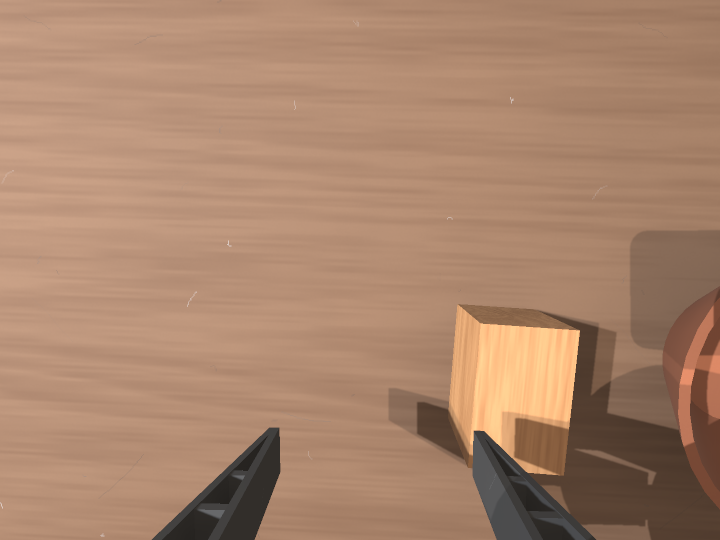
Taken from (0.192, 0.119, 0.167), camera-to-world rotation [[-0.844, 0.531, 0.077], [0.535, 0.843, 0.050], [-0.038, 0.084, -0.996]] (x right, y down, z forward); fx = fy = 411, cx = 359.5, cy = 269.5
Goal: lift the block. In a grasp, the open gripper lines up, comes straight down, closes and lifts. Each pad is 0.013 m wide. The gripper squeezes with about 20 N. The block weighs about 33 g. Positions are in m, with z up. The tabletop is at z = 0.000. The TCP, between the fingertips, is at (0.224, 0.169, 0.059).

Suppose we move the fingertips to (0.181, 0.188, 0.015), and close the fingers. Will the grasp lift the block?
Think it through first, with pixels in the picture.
Open fingertips: (427, 375) and (570, 376)
Their height above the table: 0.015 m
Way in: clear.
The fingers overlap it by 0.022 m from their tips.
Width at the pads: 0.031 m
Once gripped, the pads press on it head-on.
Weight: about 33 g
Center of mass: (504, 380), 0.001 m horizontally from the middle of where it's gripped
The pads can hold that.
Answer: Yes

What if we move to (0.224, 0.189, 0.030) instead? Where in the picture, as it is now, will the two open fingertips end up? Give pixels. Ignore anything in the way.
(330, 455) and (484, 458)

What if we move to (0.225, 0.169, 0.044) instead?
(287, 426) and (457, 429)

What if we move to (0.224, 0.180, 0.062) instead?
(299, 487) and (496, 492)
